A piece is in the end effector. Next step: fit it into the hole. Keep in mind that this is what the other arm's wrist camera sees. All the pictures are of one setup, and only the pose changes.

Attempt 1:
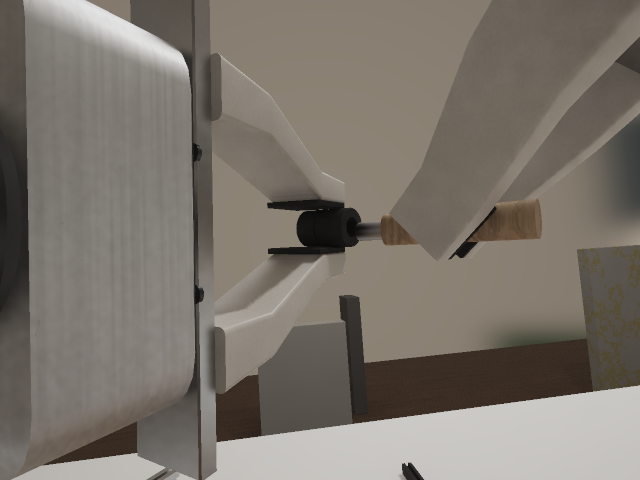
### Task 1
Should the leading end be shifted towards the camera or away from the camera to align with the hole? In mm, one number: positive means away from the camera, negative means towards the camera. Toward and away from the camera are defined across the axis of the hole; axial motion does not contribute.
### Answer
-1.4
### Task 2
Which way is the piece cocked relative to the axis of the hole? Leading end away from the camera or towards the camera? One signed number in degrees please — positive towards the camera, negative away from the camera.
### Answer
-2
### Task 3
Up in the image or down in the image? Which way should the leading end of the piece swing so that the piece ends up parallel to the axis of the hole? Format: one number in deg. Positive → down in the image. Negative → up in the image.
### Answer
-2
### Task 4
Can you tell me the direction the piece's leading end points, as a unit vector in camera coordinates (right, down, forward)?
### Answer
[-0.76, 0.05, 0.65]

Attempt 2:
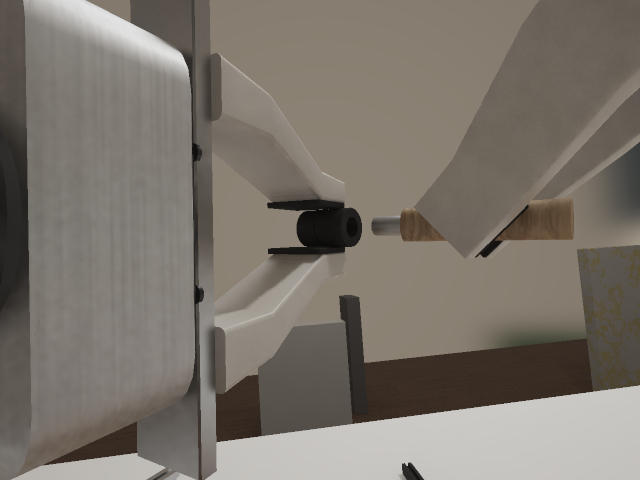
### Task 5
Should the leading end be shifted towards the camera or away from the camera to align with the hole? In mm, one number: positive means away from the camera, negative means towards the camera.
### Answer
0.0
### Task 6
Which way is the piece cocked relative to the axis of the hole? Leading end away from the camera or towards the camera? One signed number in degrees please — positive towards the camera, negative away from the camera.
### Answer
0
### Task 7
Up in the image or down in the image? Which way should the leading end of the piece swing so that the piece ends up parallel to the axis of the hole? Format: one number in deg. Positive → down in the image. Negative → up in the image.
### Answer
0
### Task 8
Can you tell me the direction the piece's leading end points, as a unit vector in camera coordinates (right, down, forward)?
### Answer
[-0.79, 0.02, 0.61]

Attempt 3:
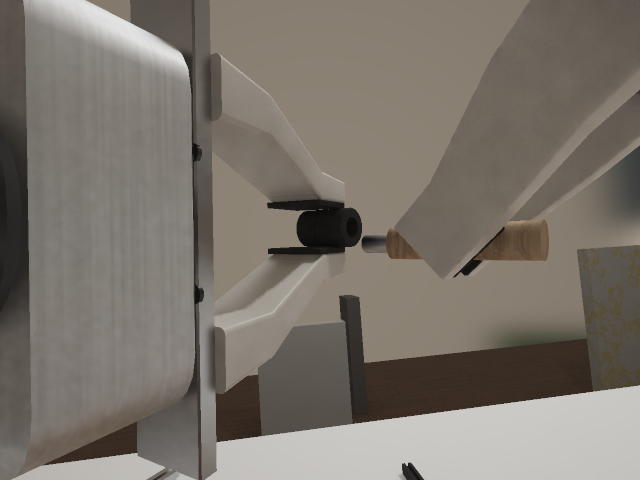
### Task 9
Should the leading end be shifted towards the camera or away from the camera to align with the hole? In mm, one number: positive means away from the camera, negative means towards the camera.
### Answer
-3.0
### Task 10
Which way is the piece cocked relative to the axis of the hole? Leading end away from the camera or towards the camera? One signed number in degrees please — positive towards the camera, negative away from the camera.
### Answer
-6
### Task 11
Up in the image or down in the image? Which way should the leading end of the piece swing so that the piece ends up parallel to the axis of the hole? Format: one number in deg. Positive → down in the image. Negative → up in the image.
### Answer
-1
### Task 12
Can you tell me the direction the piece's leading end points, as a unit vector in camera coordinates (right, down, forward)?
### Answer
[-0.72, 0.03, 0.69]

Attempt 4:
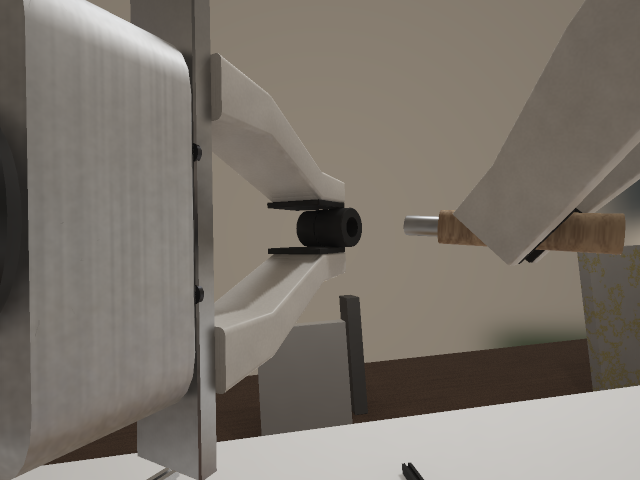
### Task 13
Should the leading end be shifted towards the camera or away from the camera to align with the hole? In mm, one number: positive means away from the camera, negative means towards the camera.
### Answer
-1.4
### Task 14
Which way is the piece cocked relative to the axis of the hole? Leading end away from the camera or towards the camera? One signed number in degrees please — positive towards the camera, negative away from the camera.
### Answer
9
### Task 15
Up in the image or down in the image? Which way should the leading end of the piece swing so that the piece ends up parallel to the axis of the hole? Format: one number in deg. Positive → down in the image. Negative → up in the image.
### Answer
5
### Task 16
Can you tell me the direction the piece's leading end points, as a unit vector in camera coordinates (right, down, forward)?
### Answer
[-0.88, -0.06, 0.48]

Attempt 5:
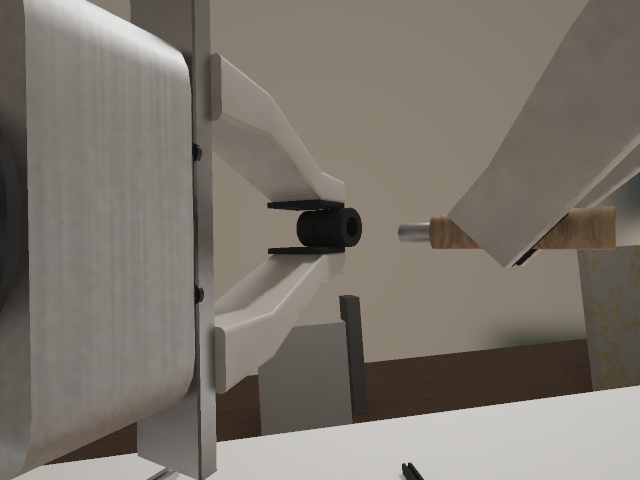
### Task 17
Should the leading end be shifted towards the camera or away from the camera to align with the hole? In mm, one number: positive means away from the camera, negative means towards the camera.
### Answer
-2.8
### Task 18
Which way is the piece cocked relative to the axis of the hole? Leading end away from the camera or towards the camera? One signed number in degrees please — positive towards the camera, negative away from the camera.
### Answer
0
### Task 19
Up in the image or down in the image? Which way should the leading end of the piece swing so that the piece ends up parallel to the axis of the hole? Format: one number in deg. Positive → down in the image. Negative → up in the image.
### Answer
0
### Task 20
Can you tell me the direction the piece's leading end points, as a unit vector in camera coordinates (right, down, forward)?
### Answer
[-0.79, 0.02, 0.61]

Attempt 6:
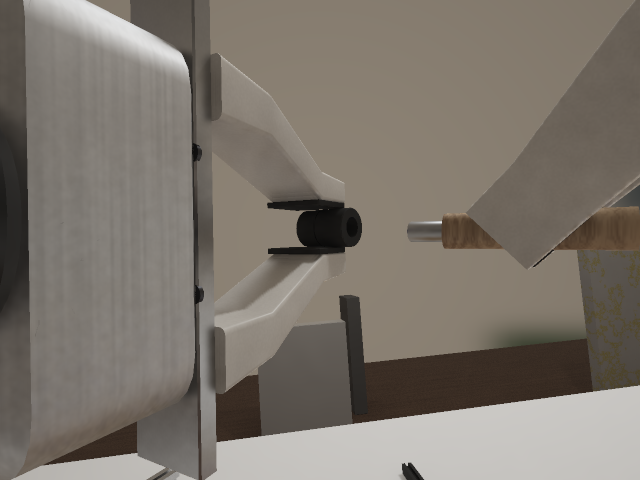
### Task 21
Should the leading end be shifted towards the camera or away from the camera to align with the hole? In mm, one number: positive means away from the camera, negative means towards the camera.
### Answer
1.3
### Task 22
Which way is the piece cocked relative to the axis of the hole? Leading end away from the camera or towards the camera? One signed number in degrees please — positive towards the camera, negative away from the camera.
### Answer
5
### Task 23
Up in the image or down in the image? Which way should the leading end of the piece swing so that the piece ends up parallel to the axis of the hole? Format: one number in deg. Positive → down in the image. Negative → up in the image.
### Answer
1
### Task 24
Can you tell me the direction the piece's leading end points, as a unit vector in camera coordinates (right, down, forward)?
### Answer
[-0.84, 0.01, 0.54]

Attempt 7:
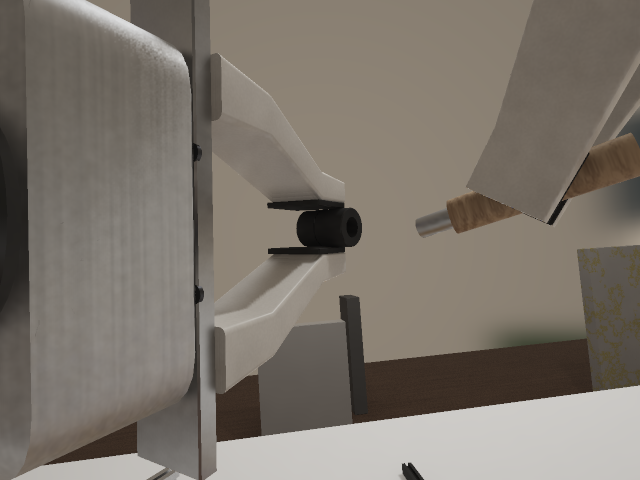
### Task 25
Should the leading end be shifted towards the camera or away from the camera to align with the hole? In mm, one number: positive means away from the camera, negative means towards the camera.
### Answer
0.1
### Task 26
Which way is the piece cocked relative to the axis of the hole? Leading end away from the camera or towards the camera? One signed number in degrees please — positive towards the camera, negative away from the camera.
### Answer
4
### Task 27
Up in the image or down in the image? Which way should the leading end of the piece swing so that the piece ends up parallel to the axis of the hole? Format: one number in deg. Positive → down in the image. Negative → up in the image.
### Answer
-17
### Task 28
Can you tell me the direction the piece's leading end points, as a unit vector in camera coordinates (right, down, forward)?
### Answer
[-0.78, 0.30, 0.55]

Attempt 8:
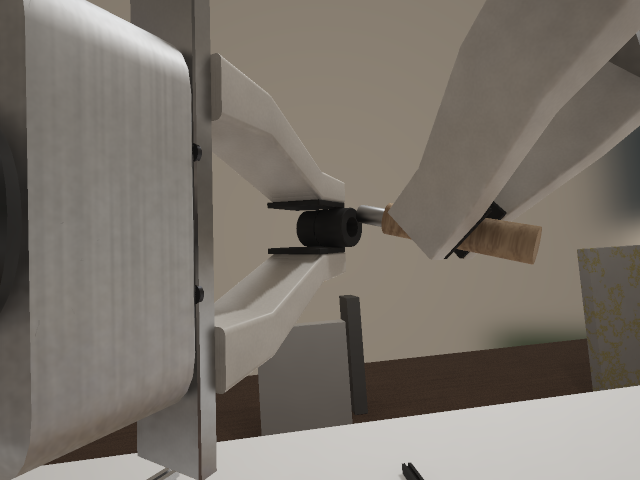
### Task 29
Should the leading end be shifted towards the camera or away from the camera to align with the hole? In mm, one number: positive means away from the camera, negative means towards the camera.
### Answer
-2.6
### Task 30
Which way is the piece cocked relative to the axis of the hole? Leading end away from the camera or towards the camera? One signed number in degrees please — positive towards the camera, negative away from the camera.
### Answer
0
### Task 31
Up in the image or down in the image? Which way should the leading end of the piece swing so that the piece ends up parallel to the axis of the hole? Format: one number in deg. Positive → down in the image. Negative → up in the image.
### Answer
12
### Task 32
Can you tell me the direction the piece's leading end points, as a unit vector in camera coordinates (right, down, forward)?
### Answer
[-0.78, -0.19, 0.59]
